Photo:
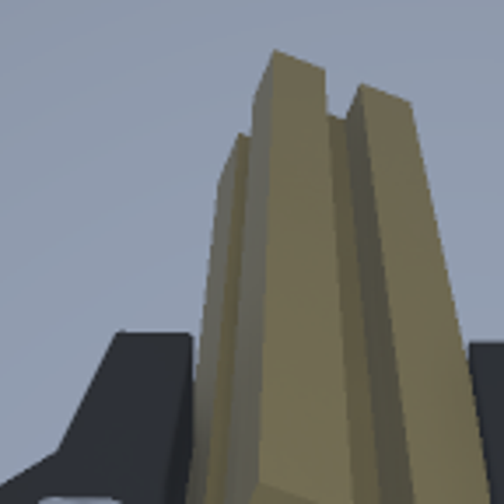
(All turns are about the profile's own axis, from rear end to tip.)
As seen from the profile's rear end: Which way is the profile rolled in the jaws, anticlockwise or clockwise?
Clockwise
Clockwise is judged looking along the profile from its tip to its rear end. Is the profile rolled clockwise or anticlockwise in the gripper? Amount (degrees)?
Anticlockwise, 22°
